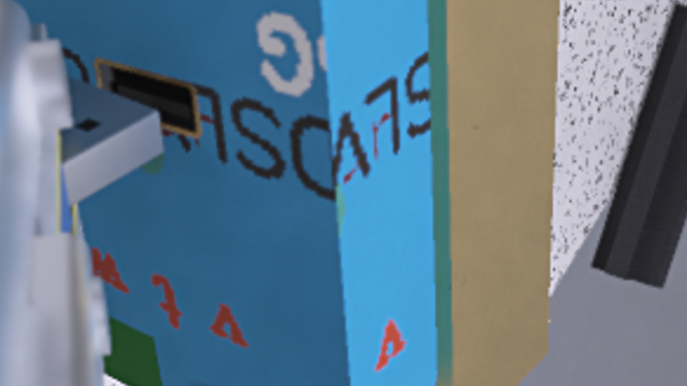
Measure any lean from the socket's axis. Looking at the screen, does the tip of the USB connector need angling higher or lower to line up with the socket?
Higher
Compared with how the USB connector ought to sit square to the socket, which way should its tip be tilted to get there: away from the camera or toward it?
Away from the camera
